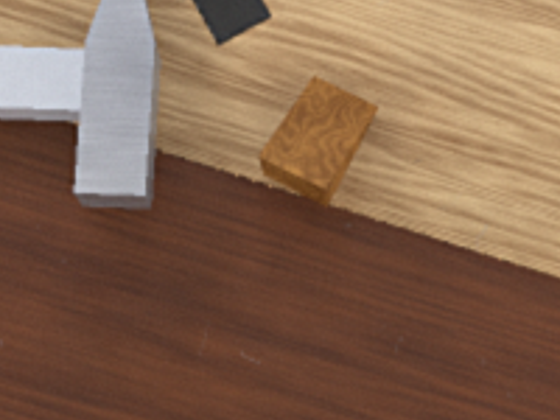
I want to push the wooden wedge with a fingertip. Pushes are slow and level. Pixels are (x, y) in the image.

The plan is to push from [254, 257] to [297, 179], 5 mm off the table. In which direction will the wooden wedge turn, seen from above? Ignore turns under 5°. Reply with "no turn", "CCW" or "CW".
no turn
